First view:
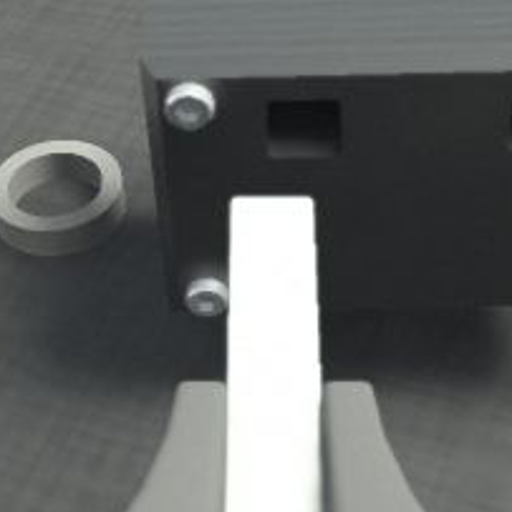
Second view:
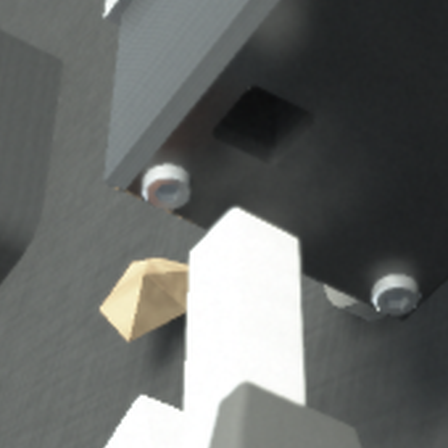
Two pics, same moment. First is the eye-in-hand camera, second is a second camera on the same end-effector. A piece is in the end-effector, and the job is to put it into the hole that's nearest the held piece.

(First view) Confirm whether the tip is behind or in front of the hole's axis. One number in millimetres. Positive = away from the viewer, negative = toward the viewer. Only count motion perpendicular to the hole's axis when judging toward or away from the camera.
0.0
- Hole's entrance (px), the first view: (303, 129)
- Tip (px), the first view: (271, 226)
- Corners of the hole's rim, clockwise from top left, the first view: (264, 100), (341, 99), (341, 156), (267, 157)
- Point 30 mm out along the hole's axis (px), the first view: (308, 323)
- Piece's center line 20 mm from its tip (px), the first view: (272, 371)
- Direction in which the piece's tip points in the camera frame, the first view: [-0.01, -0.65, 0.76]
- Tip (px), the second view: (244, 249)
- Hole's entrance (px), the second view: (263, 126)
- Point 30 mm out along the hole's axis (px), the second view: (266, 330)
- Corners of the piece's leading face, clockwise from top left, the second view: (234, 207), (302, 241), (254, 289), (187, 256)
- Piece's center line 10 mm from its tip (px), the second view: (244, 320)
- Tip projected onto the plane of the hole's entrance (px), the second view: (244, 147)
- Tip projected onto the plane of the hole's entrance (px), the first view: (271, 129)
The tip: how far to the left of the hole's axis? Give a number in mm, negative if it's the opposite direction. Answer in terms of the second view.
2.1
